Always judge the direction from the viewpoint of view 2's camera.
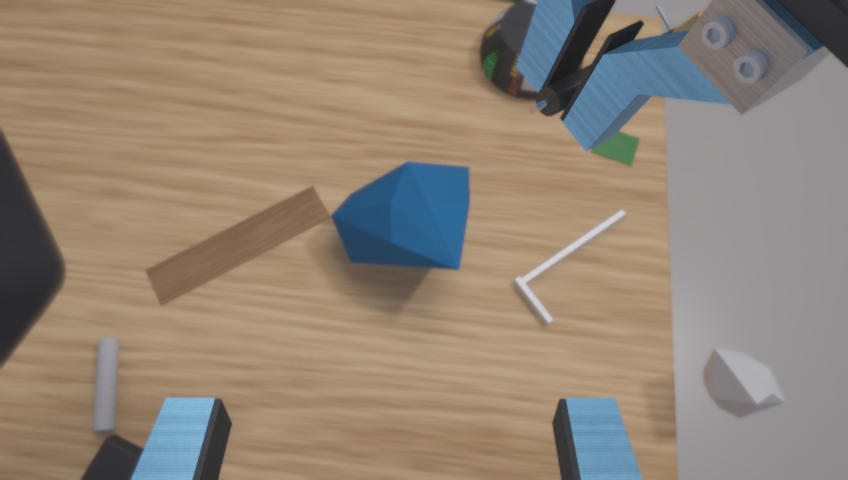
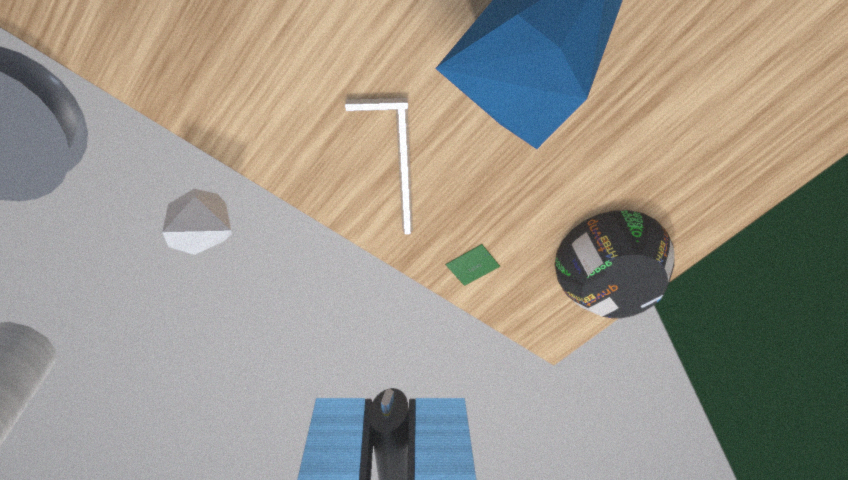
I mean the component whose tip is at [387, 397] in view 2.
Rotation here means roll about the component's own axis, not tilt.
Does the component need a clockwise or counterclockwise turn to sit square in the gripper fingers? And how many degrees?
17 deg counterclockwise
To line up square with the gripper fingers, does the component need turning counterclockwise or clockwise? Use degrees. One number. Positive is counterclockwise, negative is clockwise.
17
